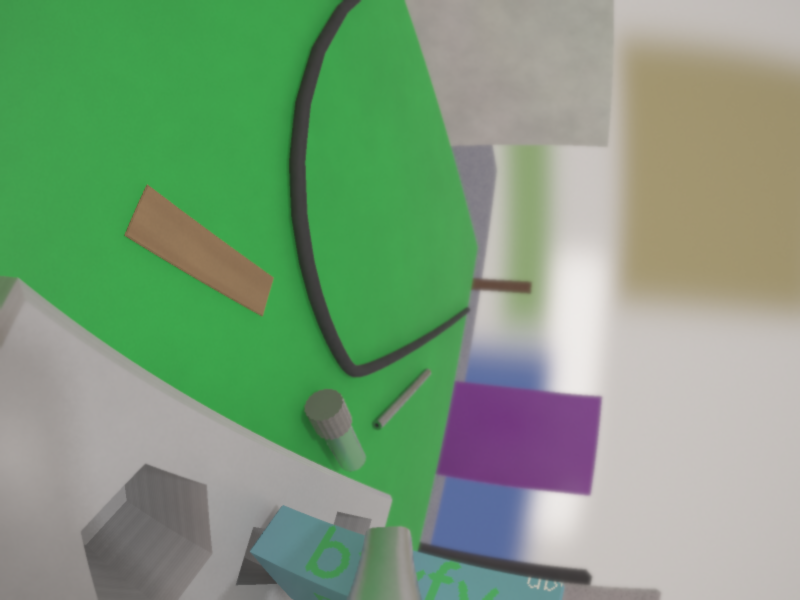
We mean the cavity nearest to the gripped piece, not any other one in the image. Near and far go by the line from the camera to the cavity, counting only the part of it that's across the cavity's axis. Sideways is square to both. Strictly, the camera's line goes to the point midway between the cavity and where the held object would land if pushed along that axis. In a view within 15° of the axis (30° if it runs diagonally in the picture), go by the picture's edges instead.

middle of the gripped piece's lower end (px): (284, 555)
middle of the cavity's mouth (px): (278, 558)
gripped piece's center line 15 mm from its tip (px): (337, 577)
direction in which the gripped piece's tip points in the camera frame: [-0.92, -0.09, 0.38]
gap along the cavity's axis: 1 mm
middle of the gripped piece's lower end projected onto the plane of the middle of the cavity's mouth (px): (280, 553)

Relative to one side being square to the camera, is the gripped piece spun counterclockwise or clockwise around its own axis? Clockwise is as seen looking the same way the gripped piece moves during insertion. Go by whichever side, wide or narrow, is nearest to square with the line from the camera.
clockwise

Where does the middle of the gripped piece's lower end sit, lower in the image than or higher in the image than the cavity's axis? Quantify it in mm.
higher, 1 mm

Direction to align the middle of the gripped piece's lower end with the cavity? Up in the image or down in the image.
down

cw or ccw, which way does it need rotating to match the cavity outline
ccw

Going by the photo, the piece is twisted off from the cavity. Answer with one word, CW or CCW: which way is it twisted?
CW

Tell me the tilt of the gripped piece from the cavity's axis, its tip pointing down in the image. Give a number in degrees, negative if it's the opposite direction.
-2
